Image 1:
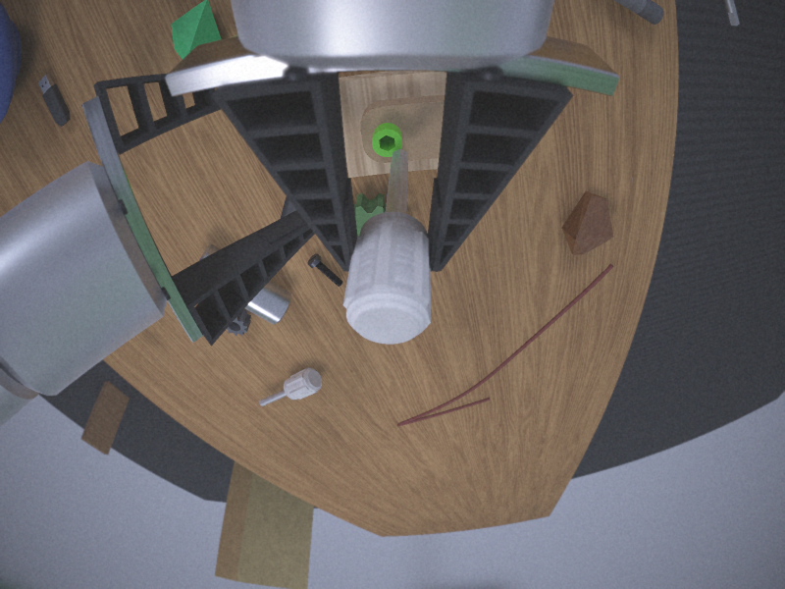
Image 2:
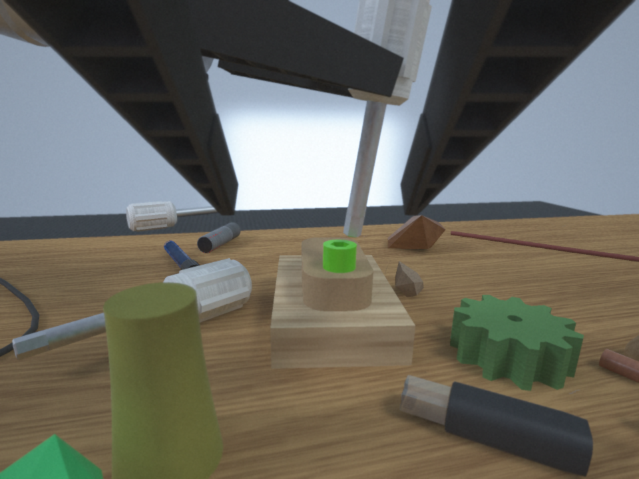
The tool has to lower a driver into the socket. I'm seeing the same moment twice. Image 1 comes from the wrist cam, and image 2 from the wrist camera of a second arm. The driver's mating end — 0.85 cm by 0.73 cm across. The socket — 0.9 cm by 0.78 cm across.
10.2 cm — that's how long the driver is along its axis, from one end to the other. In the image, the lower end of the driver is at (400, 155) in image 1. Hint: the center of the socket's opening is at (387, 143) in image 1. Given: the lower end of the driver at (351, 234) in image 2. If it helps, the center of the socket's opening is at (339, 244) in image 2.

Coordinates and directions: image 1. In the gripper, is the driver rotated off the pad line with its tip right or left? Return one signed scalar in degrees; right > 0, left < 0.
3

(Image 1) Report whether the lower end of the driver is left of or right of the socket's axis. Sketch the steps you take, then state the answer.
Tip at (400, 155), socket at (387, 143)
Gap along the axis ≈ 2.8 mm
Pushed straight in, it lands at (400, 153)
Its miss has a component of 13.0 px right
Scale that way ≈ 1.99 px/mm
Offset = 13.0 / 1.99 = 6.5 mm
=> Right

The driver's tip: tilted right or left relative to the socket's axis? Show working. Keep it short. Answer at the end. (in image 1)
Tip at (400, 155)
50 mm back along its center line: (395, 217)
If it were straight, that would be at (402, 203)
The difference has a component of 7.3 px left
At about 2.57 px/mm, that's 7.3 / 2.57 = 2.8 mm
Its rear end leans asin(2.8 / 50) = 3° that way, so its tip points right
=> Right

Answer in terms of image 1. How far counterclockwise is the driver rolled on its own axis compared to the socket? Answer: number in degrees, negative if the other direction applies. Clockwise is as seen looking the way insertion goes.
-6

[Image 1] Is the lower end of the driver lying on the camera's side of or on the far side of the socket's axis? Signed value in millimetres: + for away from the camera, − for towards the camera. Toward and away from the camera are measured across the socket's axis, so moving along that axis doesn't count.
5.6

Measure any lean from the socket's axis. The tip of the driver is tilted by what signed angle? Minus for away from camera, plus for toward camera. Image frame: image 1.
+8°

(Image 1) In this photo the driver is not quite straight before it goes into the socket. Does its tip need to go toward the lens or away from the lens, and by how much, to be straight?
Away from the lens, 8°
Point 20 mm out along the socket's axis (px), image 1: (386, 157)
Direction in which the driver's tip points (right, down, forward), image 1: [0.06, -0.78, 0.62]
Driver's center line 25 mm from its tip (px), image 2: (361, 182)
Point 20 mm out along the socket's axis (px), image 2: (341, 200)
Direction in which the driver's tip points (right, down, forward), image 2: [-0.15, 0.93, 0.33]
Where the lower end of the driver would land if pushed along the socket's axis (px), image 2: (351, 240)
